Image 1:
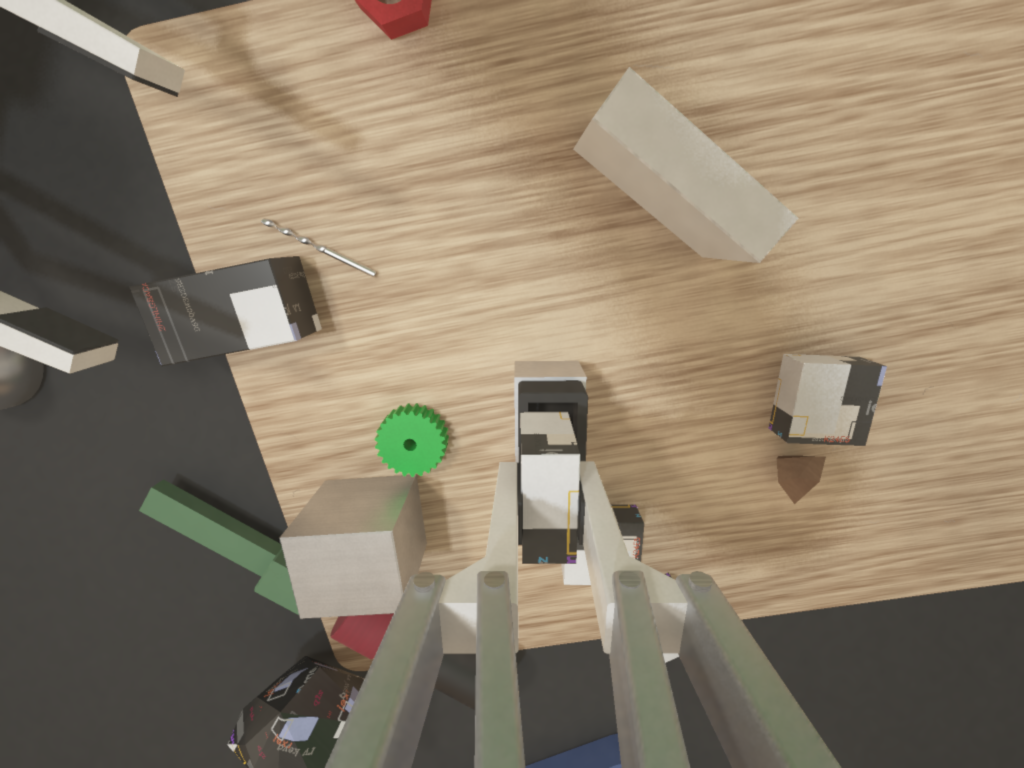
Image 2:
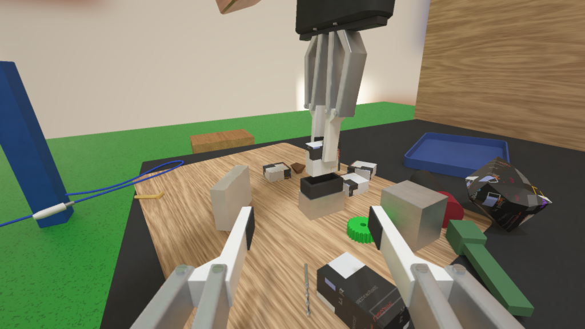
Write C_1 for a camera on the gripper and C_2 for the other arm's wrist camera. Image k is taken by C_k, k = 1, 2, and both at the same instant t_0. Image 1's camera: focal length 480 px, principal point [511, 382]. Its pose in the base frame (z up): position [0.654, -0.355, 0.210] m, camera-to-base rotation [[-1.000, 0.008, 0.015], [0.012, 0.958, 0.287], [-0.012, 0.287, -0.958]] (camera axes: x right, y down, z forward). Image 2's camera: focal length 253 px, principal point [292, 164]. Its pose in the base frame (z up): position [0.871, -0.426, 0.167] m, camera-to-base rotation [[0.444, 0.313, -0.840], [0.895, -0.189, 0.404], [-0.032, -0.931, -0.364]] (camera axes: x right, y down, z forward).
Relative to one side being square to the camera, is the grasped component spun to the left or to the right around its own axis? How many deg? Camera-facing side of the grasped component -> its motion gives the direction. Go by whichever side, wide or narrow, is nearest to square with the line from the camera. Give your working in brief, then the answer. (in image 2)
Across its leading end, its midline runs from [309, 174] to [335, 168]
Square to the camera, that would run from [307, 171] to [338, 171]
So it's rolled about 33° to the right
=> 33 deg right

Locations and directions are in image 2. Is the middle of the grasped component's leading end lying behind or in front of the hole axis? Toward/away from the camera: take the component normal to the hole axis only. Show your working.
Image 2: leading end at [322, 171], hole at [321, 178]
Image 1: leading end at [543, 459], hole at [552, 449]
Let g be the gap along the axis, d the offset away from image 2's camera, and s the offset to the right in image 2
s ≈ 1.2 mm
In image 2 it looks 7.8 mm out along the axis: 0.91 g + 0.42 d = 7.8
In image 1 it looks -3.6 mm across the axis (right is positive): 0.74 d - 0.67 s = -3.6
Solving: g = 10.3 mm, d = -3.8 mm
=> in front
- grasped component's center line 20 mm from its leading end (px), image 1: [547, 487]
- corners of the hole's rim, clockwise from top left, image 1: [528, 402], [578, 402], [575, 494], [528, 494]
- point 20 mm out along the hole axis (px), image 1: [556, 474]
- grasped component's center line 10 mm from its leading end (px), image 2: [322, 163]
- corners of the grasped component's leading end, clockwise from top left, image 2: [305, 172], [331, 166], [339, 170], [313, 177]
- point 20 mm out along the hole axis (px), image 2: [321, 162]
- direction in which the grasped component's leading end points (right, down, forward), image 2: [0.03, 0.93, 0.36]
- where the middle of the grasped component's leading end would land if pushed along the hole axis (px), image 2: [322, 179]
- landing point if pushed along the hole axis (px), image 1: [542, 447]
